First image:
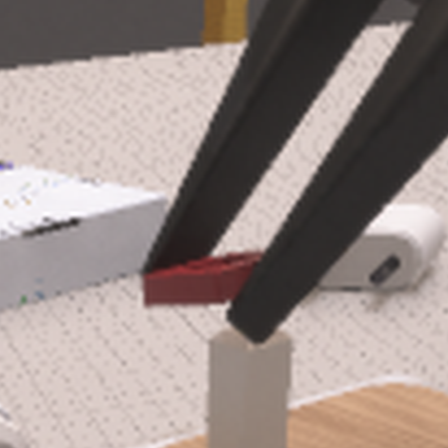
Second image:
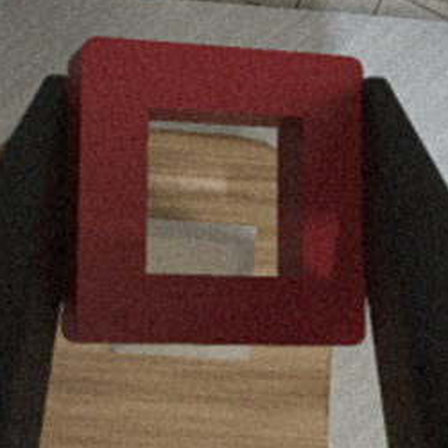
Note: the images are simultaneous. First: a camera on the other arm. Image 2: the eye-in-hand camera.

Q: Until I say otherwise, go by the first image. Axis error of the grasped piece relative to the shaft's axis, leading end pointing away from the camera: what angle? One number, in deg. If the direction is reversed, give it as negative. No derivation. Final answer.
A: -8.6

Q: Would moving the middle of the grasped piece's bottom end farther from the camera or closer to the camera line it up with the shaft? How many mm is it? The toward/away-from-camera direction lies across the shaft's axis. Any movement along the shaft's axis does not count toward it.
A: Farther, 3.9 mm

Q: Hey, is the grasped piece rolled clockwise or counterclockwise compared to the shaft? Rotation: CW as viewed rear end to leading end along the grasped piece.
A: Counterclockwise

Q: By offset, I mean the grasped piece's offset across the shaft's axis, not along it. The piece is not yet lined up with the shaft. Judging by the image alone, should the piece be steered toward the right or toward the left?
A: Toward the right

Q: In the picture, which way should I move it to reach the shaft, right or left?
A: right
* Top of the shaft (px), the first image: [251, 329]
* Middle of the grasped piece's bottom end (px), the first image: [225, 293]
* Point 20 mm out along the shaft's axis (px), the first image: [256, 219]
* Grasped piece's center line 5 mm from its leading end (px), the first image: [223, 265]
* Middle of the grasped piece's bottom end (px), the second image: [203, 200]
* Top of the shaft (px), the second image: [188, 287]
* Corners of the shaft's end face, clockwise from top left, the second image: [144, 236], [237, 243], [232, 338], [137, 331]
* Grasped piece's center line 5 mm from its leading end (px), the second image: [224, 193]
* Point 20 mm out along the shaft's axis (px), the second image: [213, 273]
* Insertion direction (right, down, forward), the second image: [-0.09, 0.16, 0.98]
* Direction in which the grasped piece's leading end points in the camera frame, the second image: [-0.30, 0.16, 0.94]
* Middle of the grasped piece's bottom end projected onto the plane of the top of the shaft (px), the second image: [194, 211]
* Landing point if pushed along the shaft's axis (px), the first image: [224, 336]
